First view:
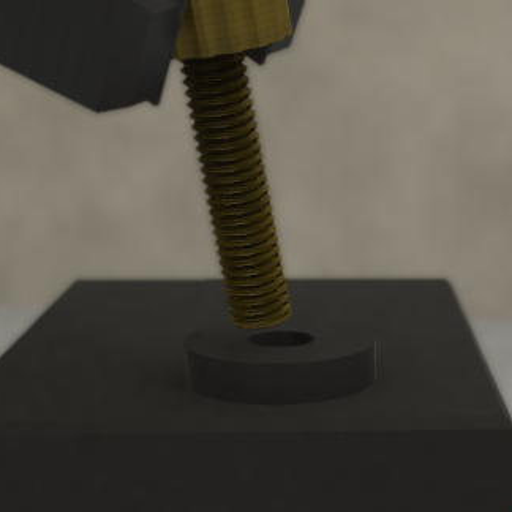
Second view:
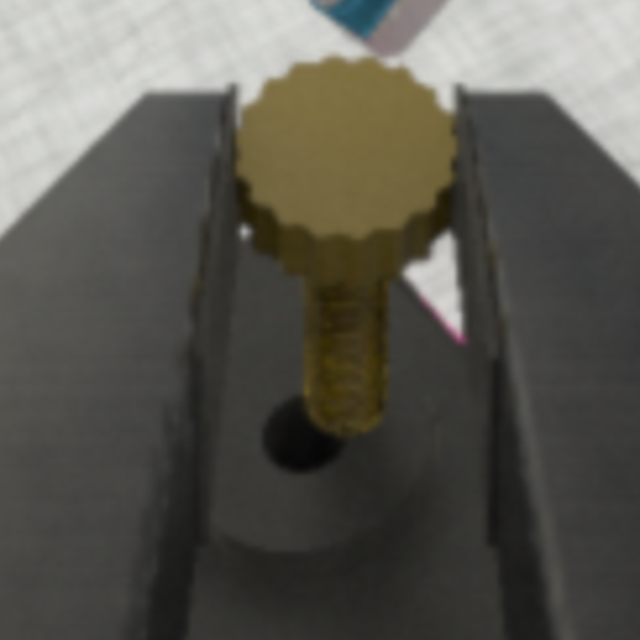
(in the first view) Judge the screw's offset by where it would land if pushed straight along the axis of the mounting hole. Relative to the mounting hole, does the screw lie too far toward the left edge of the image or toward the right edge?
It lies too far toward the left edge.
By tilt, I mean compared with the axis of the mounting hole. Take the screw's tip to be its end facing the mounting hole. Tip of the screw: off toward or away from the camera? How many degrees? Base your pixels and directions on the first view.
Away, 8°
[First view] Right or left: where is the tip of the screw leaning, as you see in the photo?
right
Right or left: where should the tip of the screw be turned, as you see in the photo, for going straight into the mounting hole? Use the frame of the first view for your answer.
left
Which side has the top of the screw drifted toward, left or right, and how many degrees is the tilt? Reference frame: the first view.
Left, 8°
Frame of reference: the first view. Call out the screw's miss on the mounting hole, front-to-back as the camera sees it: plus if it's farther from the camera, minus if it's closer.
-3.2 mm
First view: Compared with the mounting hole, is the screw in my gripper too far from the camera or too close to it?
It's too close to the camera.
